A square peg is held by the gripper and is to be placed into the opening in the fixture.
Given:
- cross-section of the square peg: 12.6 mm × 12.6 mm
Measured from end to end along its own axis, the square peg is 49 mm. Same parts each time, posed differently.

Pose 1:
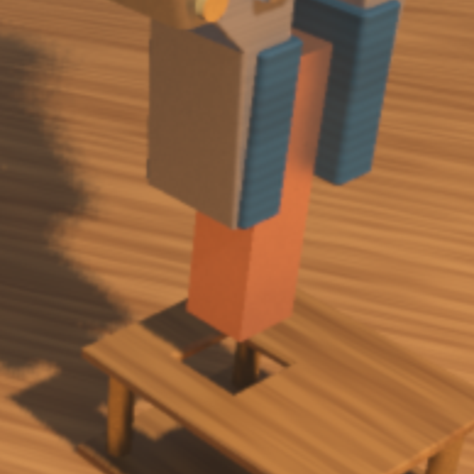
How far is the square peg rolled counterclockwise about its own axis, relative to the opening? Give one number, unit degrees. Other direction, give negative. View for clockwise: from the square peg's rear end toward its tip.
0
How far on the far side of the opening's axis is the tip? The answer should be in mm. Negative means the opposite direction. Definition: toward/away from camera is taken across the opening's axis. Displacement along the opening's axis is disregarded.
0.0
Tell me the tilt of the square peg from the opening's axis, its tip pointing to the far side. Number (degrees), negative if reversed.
0
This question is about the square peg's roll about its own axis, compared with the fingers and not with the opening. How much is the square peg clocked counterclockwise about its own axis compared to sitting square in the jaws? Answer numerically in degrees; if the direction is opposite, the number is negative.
0
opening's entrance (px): (233, 358)

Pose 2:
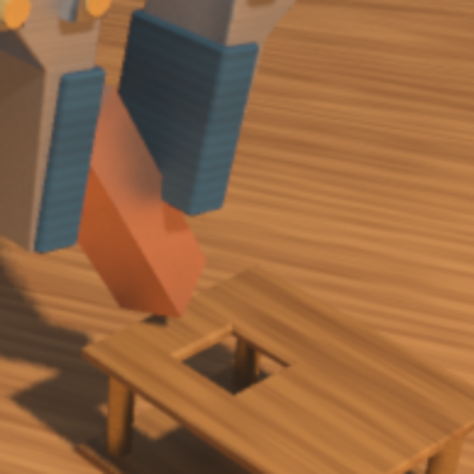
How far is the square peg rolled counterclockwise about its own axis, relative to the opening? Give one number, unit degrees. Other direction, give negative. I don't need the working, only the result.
+21
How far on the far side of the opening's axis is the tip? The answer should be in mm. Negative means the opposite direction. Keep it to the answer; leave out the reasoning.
+12.9
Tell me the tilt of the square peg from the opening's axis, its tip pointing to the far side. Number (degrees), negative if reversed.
+25
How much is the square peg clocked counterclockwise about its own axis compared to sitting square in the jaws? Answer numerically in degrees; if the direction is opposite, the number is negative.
+22
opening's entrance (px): (233, 358)

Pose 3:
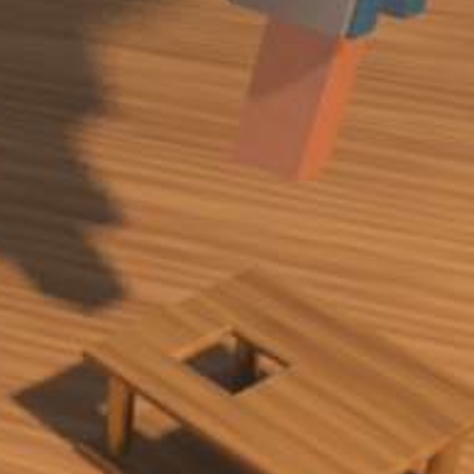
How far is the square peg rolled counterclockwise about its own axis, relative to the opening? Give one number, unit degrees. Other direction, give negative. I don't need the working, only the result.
+16
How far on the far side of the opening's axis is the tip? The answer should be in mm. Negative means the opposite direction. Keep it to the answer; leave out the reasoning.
+15.1
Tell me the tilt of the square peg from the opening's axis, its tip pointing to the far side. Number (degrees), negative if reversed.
-9
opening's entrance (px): (233, 358)

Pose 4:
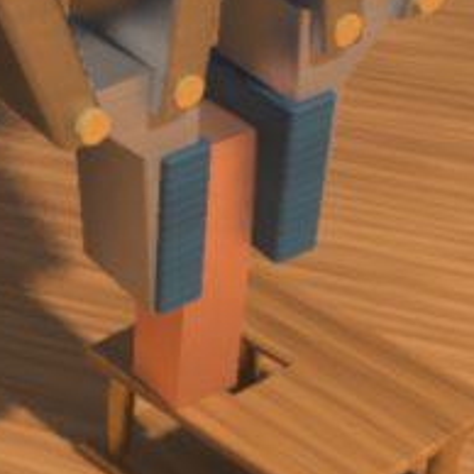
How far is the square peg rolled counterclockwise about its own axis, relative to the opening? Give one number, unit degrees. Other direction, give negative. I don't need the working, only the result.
-7
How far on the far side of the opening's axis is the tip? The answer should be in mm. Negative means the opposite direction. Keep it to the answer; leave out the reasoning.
-8.1
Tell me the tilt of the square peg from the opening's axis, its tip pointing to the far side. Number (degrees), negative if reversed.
+1
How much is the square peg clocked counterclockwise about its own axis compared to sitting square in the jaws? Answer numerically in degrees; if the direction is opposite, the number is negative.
+1
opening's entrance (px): (233, 358)

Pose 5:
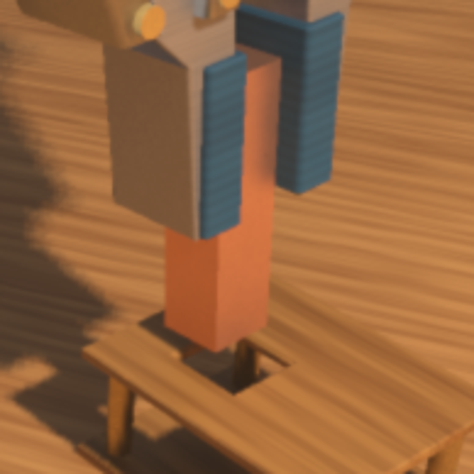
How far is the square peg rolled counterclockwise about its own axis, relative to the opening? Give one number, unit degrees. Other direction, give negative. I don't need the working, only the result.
0
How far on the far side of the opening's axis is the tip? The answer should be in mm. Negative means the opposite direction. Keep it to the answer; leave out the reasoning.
+3.4
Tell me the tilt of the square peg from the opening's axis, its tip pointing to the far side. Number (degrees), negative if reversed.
-2
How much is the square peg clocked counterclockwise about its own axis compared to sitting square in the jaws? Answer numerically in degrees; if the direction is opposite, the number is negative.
0
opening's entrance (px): (233, 358)

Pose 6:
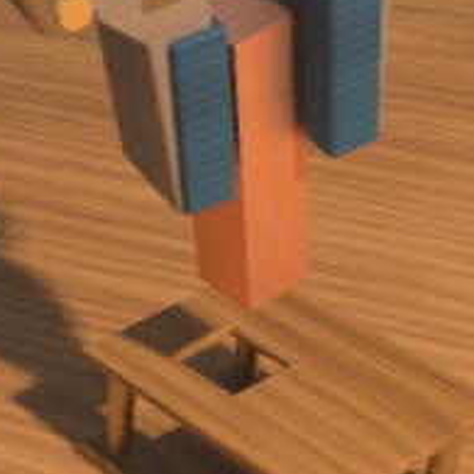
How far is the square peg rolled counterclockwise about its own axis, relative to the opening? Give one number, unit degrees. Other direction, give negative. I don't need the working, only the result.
-4
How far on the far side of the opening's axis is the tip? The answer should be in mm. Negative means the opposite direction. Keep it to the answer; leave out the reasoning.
-5.6
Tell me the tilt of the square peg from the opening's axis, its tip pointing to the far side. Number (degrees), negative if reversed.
+9
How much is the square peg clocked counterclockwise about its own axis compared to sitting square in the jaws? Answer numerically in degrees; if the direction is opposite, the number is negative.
+13
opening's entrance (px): (233, 358)

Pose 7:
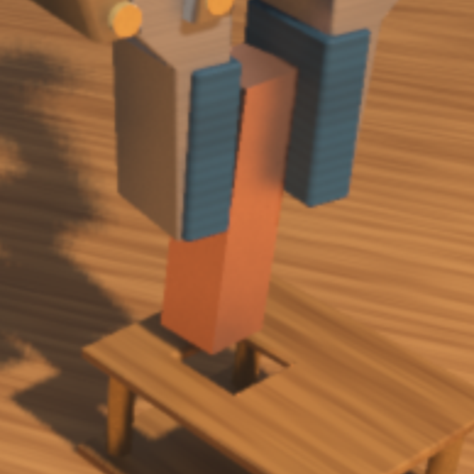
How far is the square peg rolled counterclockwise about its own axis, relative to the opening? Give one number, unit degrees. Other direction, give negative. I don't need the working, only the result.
+1
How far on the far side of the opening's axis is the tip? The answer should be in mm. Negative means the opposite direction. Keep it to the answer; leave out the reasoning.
+4.1
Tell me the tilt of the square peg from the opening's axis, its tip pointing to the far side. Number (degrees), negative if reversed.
-1
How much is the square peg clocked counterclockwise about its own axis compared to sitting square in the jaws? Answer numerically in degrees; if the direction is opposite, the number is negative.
+13
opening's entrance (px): (233, 358)

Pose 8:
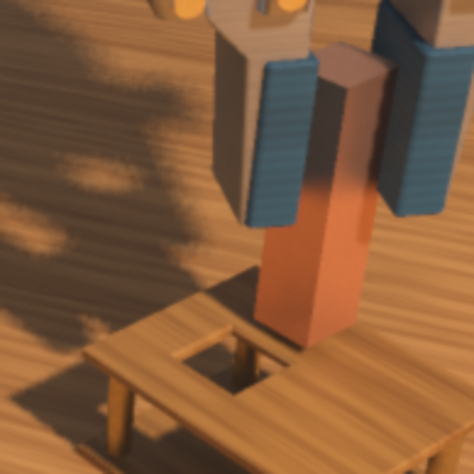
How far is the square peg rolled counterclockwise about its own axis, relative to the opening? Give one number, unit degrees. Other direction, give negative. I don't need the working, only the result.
0
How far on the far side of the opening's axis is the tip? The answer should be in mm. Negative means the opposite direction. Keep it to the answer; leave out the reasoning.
+11.4
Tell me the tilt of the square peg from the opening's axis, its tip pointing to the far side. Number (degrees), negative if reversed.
0
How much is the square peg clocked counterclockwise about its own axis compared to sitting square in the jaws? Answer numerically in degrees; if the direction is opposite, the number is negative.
+31
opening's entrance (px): (233, 358)
